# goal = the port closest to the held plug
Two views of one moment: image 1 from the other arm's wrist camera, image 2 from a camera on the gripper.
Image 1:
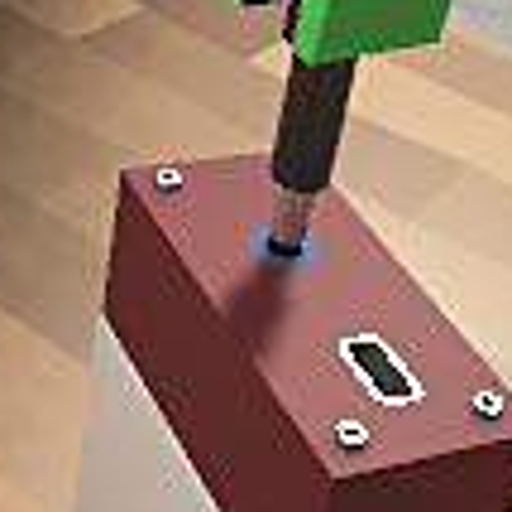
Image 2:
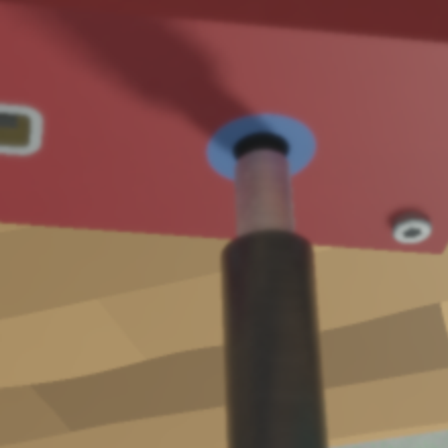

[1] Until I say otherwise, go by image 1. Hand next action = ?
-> It's lined up and straight, so guide it straight in.
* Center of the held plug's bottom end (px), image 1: (286, 238)
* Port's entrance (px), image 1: (284, 246)
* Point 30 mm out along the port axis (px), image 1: (323, 66)
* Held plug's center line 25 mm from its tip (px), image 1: (318, 89)
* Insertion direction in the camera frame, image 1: [-0.16, 0.80, 0.58]
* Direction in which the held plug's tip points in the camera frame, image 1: [-0.15, 0.80, 0.59]
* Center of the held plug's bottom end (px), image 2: (261, 162)
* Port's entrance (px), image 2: (261, 149)
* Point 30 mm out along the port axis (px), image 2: (276, 424)
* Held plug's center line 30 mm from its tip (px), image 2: (277, 438)
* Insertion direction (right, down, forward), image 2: [0.00, -0.91, 0.41]
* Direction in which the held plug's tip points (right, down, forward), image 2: [0.00, -0.91, 0.41]
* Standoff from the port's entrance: 1 mm
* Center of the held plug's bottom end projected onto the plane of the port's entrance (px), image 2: (261, 149)
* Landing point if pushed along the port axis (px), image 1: (284, 246)
